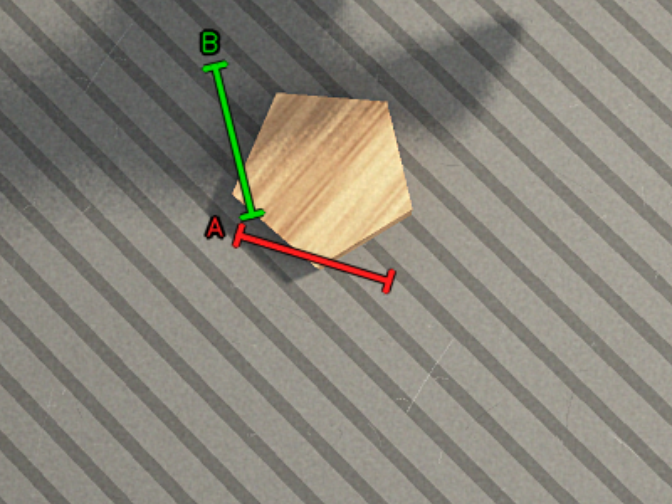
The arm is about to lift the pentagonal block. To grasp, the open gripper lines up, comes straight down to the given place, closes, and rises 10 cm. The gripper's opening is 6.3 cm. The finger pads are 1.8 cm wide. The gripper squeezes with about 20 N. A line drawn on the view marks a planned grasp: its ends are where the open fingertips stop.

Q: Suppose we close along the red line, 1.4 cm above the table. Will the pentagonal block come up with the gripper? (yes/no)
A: no
